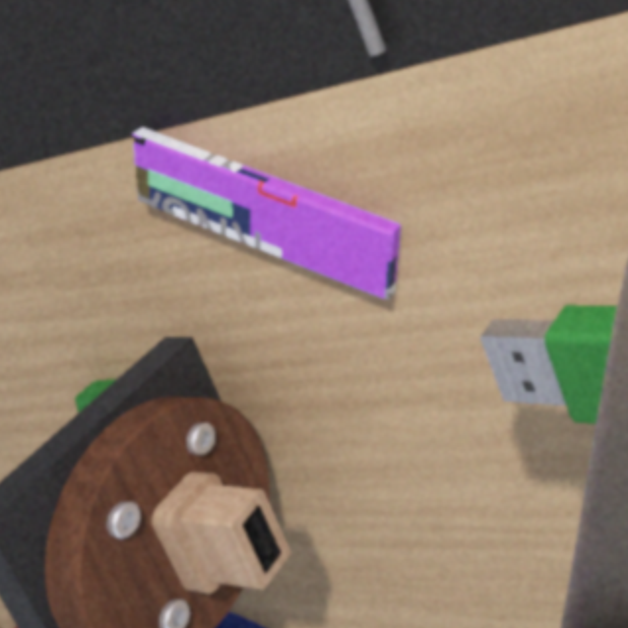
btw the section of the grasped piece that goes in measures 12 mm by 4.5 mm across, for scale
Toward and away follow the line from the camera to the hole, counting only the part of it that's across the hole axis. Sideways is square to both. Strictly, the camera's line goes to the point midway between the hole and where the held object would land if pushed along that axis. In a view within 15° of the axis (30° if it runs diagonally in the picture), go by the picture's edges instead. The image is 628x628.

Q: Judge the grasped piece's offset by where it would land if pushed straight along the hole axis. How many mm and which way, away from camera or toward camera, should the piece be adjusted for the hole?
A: 32 mm away from the camera.
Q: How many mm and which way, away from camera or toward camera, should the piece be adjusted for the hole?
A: 32 mm away from the camera.
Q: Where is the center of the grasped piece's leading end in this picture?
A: (497, 359)
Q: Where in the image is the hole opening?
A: (262, 539)
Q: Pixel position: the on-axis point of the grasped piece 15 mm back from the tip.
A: (586, 364)
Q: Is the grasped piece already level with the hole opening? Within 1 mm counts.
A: No
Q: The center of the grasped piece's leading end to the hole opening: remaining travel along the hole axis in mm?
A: 67 mm
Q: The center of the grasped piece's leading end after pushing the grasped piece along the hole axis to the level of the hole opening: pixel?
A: (170, 351)
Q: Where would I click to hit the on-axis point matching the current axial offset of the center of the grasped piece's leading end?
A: (574, 577)
